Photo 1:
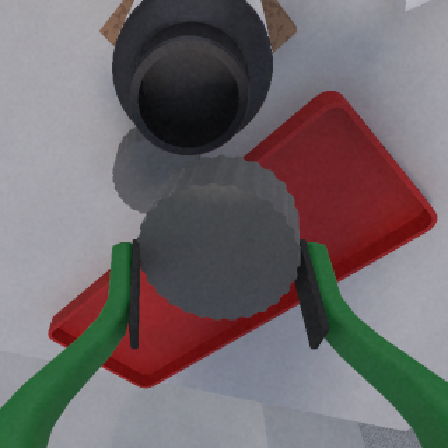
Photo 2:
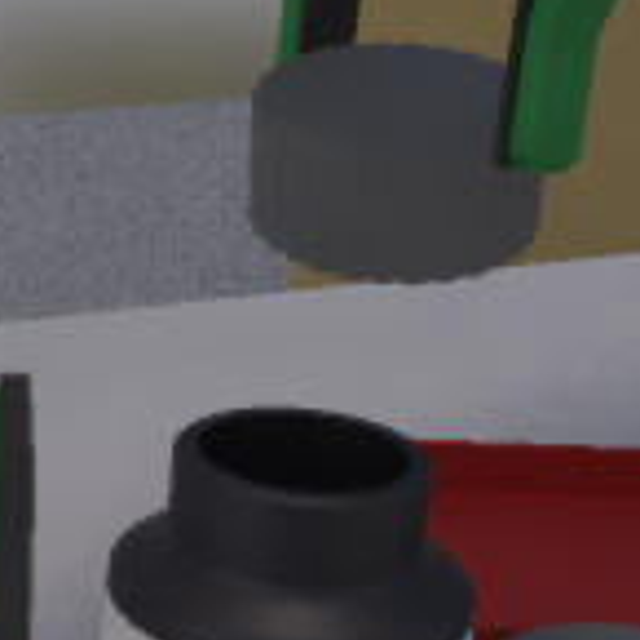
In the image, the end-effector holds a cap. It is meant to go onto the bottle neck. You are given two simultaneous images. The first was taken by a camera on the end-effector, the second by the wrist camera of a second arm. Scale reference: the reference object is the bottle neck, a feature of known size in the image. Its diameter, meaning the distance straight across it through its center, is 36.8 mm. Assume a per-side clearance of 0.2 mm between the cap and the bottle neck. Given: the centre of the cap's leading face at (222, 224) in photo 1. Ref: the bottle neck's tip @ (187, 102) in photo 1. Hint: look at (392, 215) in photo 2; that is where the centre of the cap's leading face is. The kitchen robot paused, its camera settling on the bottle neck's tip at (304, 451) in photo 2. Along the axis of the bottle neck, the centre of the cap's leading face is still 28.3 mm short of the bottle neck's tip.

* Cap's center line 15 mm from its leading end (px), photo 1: (216, 252)
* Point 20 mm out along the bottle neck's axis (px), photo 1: (184, 136)
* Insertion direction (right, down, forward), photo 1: [0.10, -0.71, 0.69]
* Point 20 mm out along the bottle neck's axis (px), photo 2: (318, 313)
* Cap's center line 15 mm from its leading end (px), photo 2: (400, 118)
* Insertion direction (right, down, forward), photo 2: [-0.06, 0.92, 0.38]
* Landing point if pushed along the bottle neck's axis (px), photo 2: (370, 399)
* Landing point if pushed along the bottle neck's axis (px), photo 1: (222, 170)
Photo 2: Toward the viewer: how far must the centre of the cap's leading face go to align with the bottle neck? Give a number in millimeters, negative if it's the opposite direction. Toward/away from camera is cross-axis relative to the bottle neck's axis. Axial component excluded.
+25
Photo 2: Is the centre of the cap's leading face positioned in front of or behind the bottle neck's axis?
Behind
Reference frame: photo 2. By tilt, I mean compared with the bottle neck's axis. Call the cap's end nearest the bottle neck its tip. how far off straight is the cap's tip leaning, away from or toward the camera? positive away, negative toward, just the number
+12.5°
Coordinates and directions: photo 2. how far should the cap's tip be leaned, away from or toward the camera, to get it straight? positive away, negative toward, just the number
-12.5°
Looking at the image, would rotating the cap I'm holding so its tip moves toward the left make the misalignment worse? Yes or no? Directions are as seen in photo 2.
No
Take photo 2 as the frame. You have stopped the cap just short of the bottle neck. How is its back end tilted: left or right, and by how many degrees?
Left, 2.0°
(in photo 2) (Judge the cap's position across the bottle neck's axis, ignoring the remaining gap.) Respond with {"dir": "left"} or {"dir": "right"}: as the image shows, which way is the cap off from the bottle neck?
{"dir": "right"}
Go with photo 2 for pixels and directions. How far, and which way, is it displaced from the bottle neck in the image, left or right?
9 mm right
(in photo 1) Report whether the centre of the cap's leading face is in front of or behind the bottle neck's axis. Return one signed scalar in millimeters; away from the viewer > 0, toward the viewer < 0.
+23
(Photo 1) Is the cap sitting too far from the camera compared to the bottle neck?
Yes
